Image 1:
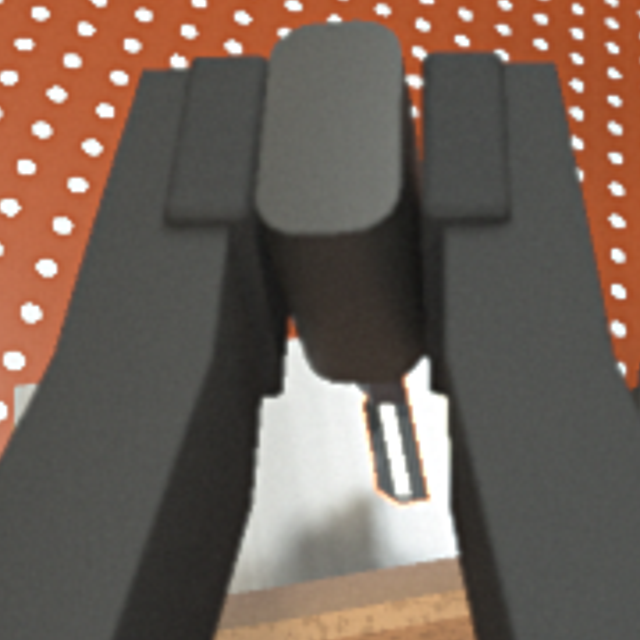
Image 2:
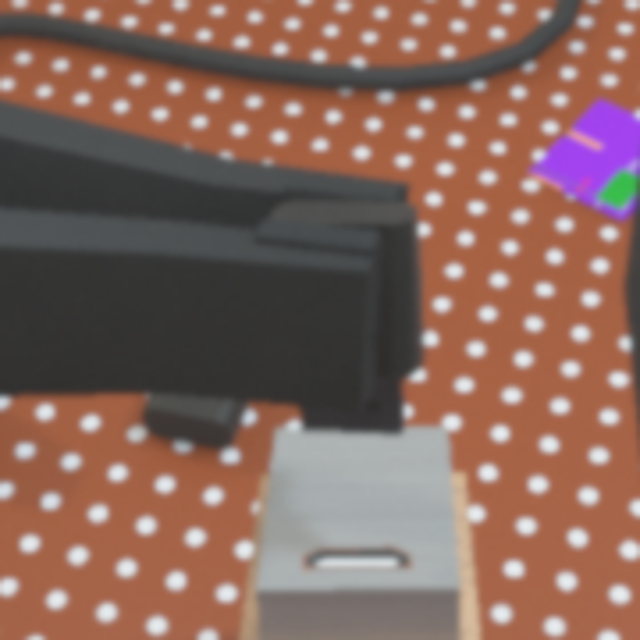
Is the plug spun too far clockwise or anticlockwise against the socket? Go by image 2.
clockwise

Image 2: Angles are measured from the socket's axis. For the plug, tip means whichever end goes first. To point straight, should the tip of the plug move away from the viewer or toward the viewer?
away

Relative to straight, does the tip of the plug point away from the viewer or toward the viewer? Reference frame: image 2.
toward
